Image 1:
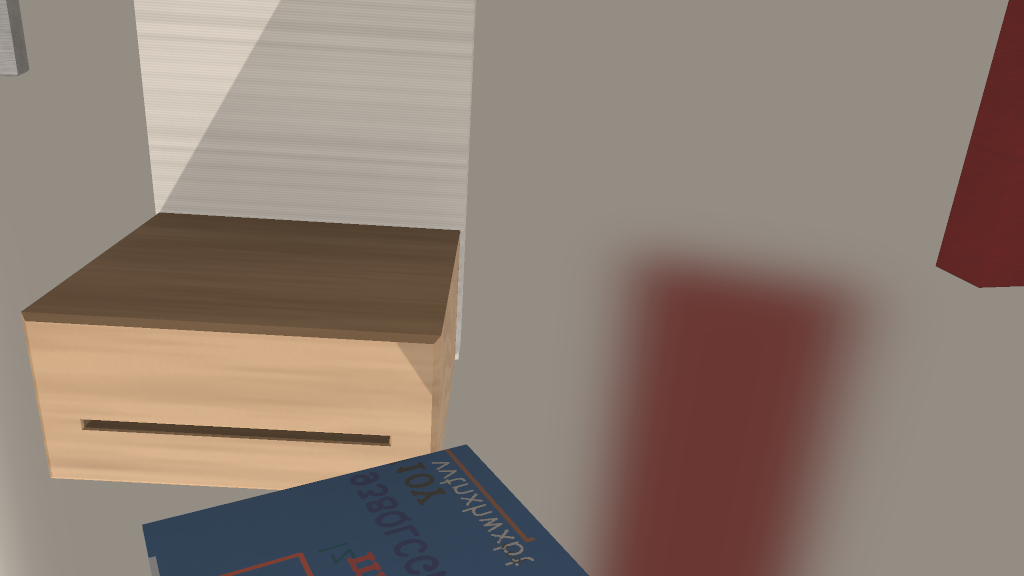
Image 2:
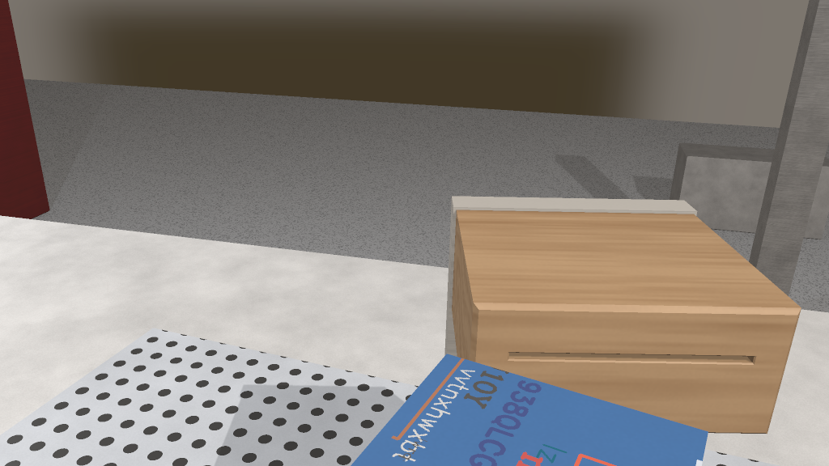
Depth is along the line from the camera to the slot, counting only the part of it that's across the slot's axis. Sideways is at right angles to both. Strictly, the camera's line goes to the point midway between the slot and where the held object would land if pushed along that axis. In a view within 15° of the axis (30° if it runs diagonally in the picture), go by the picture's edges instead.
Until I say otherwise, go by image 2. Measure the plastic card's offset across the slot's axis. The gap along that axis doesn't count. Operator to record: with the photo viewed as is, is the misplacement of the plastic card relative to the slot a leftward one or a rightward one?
Leftward

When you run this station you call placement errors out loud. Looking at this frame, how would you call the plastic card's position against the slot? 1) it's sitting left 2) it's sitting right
1

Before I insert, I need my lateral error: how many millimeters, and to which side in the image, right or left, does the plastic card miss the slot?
15.4 mm, left

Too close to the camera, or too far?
Too close.

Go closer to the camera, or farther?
Farther.

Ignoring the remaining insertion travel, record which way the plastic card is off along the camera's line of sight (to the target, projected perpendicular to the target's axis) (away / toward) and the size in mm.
Toward, 8.5 mm

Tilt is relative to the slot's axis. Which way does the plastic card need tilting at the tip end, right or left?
Left
